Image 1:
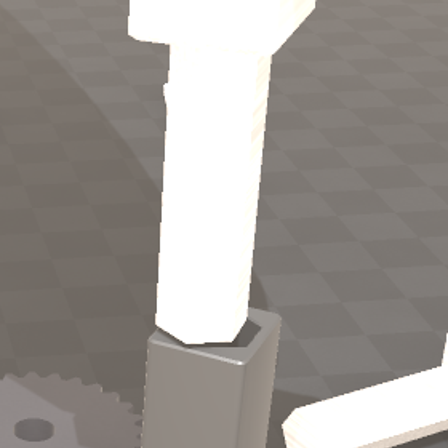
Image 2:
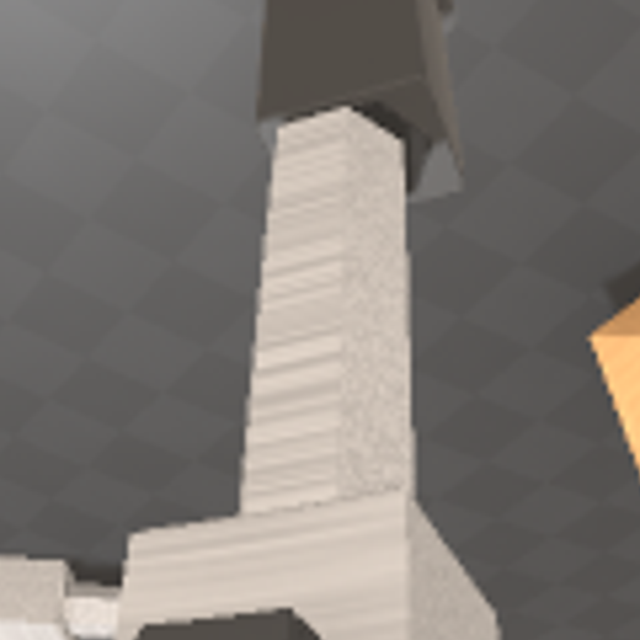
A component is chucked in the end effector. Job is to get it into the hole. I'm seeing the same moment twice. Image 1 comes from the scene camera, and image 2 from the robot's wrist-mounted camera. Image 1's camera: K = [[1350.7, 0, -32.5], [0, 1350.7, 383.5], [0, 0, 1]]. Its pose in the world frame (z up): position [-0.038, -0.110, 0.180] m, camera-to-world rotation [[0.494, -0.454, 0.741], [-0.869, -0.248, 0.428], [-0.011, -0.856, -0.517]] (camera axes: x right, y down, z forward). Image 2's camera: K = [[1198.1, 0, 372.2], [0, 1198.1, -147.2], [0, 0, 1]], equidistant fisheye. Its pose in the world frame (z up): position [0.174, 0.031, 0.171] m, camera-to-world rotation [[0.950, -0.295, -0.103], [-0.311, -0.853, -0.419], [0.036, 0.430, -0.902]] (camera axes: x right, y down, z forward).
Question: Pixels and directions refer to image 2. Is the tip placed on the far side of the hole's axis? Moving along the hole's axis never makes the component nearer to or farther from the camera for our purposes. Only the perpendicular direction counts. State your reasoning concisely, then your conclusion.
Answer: Image 2: tip at [336, 161], hole at [362, 158]
Image 1: tip at [201, 322], hole at [215, 326]
Let g be the gap along the axis, d the offset away from image 2's camera, and s the offset to the right in image 2
s ≈ -2.8 mm
In image 2 it looks 0.2 mm out along the axis: 0.64 g + 0.76 d + 0.01 s = 0.2
In image 1 it looks 0.5 mm out along the axis: 0.88 g - 0.28 d + 0.39 s = 0.5
Solving: g = 1.5 mm, d = -1.0 mm
So: no
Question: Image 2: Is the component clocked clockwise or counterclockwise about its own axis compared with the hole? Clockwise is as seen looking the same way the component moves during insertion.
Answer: counterclockwise
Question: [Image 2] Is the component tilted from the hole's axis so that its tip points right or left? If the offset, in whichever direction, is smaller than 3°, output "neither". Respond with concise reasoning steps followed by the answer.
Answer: Tip at [336, 161]
50 mm back along its center line: [321, 585]
If it were straight, that would be at [345, 582]
The difference has a component of 24.2 px left
At about 13.57 px/mm, that's 24.2 / 13.57 = 1.8 mm
Its tail end leans asin(1.8 / 50) = 2° that way, so its tip points right
So: neither
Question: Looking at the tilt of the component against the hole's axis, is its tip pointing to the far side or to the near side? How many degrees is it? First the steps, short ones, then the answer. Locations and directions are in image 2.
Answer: Tip at [336, 161]
50 mm back along its center line: [321, 585]
If it were straight, that would be at [345, 582]
The difference has a component of 3.2 px to the far side
At about 6.31 px/mm, that's 3.2 / 6.31 = 0.5 mm
Its tail end leans asin(0.5 / 50) = 1° that way, so its tip points to the near side
So: 1° to the near side
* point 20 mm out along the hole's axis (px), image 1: [226, 213]
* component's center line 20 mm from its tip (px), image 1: [209, 210]
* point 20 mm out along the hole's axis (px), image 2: [368, 294]
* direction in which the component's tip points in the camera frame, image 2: [0.00, -0.44, 0.90]
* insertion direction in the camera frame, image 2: [-0.04, -0.43, 0.90]
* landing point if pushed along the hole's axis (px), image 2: [335, 152]
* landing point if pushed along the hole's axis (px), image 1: [200, 330]
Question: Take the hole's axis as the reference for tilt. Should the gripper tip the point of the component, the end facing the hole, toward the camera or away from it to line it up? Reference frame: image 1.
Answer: Toward the camera
